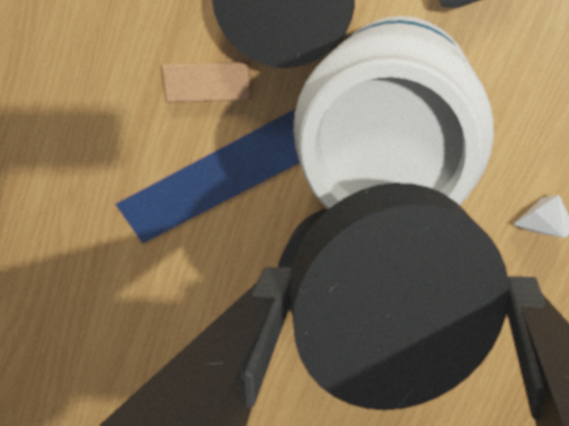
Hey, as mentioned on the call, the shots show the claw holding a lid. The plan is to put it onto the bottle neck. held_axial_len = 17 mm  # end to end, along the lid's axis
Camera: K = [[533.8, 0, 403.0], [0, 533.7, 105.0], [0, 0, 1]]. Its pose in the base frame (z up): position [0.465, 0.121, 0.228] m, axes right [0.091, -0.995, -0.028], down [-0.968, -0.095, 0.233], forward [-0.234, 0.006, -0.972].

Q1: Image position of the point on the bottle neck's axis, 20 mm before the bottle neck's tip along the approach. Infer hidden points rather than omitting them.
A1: [386, 177]

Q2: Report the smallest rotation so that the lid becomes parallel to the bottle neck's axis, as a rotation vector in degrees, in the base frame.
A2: [-16, -4, 0]

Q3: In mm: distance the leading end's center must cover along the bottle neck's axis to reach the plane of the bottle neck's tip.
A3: 8 mm

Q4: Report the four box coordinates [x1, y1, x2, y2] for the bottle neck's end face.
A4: [302, 64, 479, 232]

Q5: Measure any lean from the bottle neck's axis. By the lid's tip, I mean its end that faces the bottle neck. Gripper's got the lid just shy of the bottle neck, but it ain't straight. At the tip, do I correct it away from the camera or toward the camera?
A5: Toward

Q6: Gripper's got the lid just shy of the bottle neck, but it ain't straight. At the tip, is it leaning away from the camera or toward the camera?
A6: Away

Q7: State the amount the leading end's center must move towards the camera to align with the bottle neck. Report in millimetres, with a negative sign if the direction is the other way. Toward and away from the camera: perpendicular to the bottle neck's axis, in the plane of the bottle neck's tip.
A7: 34

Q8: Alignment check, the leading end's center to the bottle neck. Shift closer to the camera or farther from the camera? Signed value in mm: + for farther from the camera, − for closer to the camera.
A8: -34

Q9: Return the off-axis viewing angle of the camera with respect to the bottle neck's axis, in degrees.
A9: 19 degrees

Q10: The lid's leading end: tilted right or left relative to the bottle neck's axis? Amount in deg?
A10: Left, 16 degrees

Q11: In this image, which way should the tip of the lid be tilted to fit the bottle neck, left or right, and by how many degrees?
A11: Right, 16 degrees

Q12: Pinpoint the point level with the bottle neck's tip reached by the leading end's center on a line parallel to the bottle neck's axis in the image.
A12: [392, 262]

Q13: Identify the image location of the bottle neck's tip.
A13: [390, 151]

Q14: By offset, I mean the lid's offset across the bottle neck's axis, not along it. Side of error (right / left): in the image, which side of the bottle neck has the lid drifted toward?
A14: Right

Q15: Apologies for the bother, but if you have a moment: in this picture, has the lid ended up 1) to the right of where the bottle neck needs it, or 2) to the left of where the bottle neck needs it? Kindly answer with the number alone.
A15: 1

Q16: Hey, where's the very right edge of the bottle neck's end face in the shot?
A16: [478, 161]

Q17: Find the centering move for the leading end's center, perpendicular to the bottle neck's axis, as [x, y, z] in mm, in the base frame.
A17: [33.6, 3.5, 0.0]

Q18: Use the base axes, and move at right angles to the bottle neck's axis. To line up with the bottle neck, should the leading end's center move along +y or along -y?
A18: +y

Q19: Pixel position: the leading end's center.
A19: [391, 277]

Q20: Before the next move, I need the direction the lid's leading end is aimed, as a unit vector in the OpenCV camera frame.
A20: [-0.25, -0.18, 0.95]

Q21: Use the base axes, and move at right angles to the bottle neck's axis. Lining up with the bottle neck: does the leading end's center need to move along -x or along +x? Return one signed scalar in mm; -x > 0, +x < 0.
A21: -34

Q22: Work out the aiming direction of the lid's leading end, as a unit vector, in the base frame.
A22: [-0.07, 0.27, -0.96]
